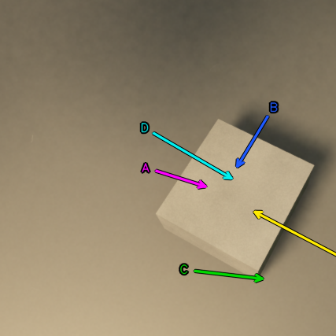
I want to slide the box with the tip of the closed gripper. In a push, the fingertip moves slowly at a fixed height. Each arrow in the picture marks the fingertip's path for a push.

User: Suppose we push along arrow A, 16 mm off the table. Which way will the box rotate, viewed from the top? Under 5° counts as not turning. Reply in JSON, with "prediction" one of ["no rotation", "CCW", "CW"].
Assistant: {"prediction": "no rotation"}
